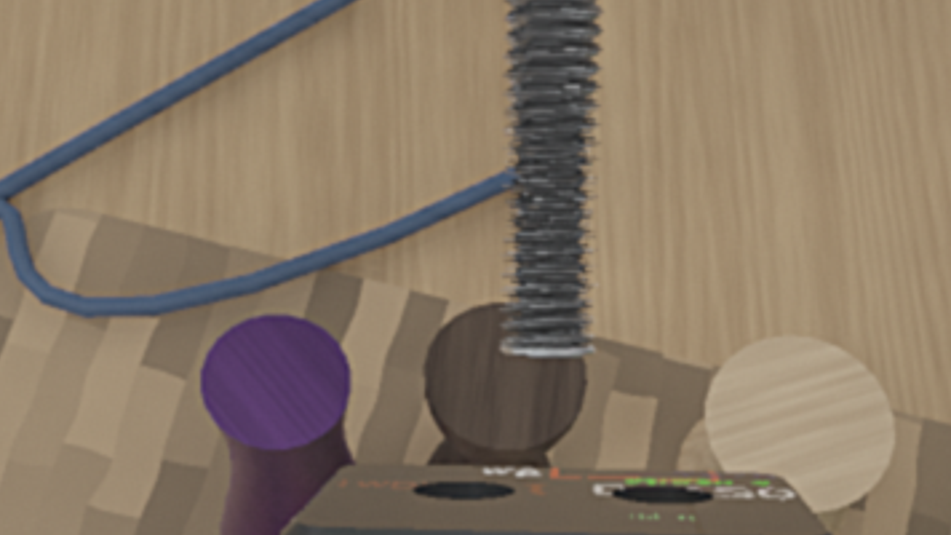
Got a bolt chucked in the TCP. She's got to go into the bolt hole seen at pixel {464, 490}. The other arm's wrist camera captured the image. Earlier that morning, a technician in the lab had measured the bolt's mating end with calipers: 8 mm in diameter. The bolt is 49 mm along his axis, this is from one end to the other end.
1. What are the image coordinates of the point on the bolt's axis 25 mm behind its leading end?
(553, 29)
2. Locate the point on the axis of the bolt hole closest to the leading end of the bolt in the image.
(464, 353)
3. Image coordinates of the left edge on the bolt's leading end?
(500, 352)
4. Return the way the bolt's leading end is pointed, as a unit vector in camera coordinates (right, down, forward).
[-0.02, 0.97, 0.25]
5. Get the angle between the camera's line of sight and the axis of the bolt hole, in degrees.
79°
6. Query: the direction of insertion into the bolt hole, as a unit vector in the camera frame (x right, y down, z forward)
[-0.02, 0.97, 0.25]
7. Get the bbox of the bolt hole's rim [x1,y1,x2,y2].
[412, 481, 515, 500]
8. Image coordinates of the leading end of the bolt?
(547, 353)
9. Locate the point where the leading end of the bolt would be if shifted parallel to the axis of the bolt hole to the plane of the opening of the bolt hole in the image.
(544, 488)
